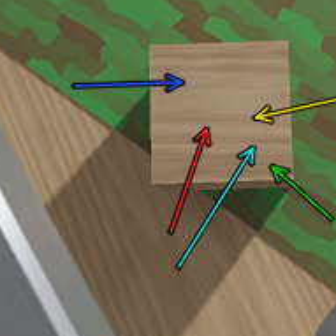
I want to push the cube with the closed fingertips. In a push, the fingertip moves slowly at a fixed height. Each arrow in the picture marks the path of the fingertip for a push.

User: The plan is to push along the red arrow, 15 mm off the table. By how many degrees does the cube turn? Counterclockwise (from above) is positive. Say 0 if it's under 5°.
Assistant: -22
